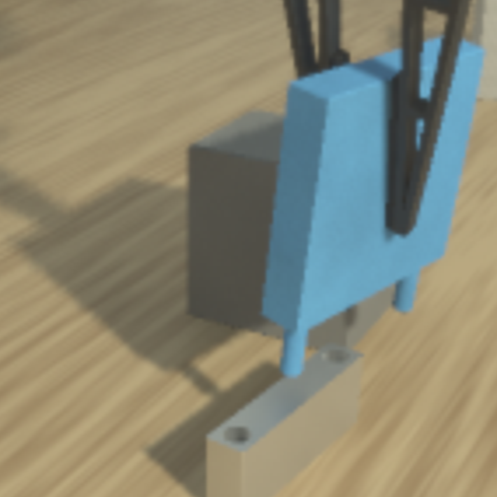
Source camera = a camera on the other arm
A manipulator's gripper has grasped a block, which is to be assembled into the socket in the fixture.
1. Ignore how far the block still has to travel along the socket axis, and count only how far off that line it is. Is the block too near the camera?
No
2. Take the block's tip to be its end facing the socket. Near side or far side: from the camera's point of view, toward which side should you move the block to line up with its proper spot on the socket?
Near side
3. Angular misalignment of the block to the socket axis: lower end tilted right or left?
left
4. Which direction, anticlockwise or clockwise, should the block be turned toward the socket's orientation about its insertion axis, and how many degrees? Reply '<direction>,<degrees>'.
anticlockwise,10
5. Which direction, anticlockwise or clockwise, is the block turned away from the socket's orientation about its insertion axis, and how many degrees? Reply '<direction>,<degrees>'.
clockwise,10
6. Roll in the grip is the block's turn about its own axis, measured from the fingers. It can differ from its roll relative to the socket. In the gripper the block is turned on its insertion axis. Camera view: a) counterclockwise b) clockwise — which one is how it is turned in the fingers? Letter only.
b
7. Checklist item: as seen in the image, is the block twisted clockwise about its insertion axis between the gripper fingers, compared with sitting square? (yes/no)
Yes
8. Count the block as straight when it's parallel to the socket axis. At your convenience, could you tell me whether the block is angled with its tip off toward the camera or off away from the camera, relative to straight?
Away
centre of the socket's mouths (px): [290, 392]
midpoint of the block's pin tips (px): [349, 338]
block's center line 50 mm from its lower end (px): [384, 128]
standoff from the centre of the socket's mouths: 4 mm
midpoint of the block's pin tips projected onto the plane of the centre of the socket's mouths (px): [347, 353]
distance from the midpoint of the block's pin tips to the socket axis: 21 mm
